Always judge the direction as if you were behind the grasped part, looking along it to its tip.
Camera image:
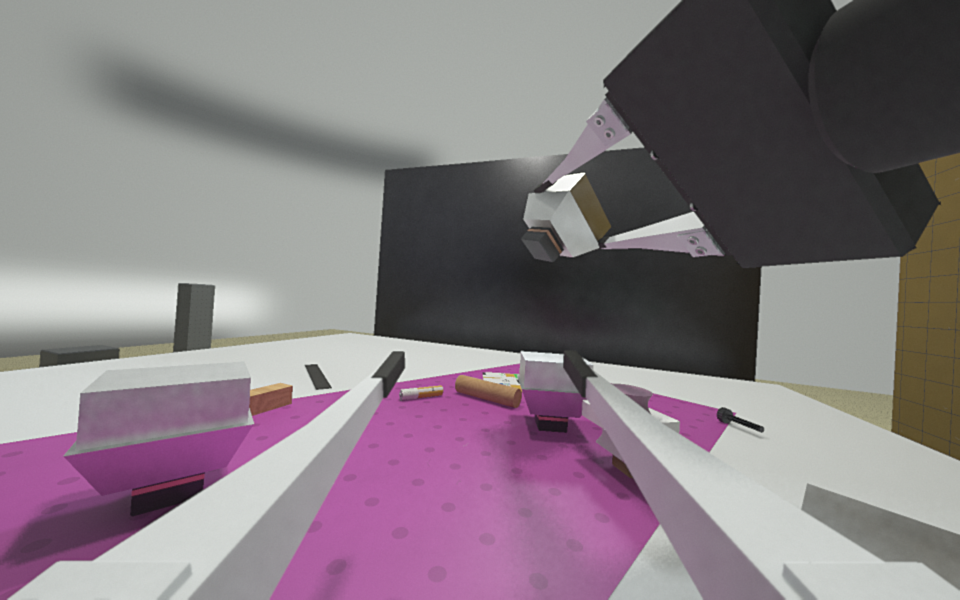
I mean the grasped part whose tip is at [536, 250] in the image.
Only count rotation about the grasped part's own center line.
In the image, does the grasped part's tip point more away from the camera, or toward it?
toward
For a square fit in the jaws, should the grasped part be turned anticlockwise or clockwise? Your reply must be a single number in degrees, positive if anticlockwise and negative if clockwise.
-18.3
